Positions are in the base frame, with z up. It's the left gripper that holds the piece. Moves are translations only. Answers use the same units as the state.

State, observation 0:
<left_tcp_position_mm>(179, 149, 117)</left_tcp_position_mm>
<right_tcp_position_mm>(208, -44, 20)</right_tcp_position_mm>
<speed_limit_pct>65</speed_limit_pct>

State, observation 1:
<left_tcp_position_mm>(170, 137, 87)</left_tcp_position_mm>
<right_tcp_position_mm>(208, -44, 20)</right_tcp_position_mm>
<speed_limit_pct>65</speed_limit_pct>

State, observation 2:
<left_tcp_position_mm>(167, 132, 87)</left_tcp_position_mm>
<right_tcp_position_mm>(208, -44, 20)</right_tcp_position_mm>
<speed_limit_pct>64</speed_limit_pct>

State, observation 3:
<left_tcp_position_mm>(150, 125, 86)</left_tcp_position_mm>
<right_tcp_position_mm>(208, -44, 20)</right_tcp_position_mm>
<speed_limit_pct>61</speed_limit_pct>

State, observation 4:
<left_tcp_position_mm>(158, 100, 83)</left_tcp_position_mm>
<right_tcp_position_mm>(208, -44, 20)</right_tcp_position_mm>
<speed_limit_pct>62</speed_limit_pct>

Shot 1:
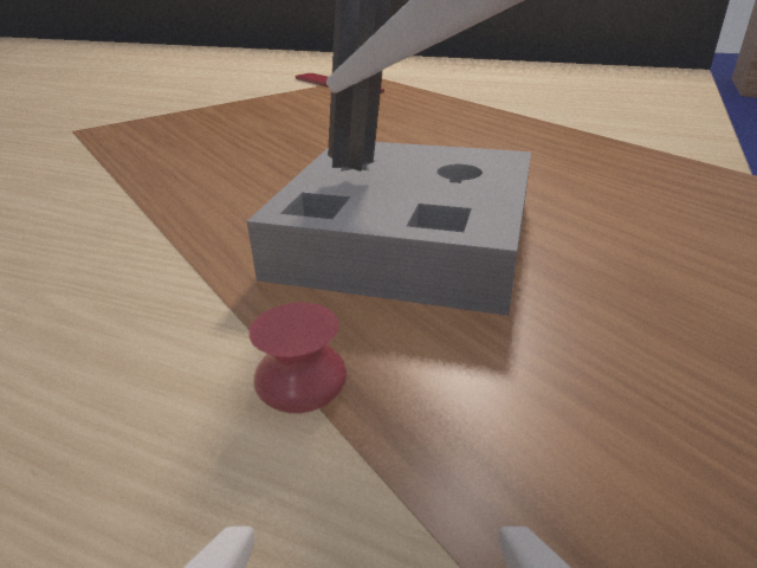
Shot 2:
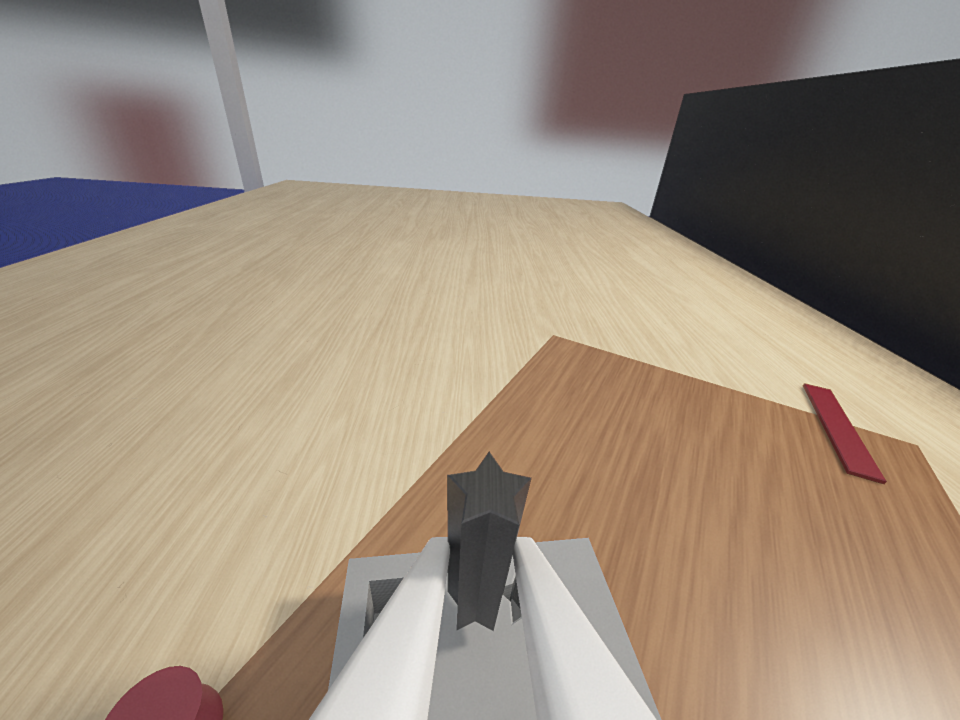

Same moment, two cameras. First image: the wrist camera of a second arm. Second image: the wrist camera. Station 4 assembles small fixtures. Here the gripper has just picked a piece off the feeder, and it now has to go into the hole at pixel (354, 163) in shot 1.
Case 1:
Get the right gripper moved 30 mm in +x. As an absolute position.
(238, -44, 20)
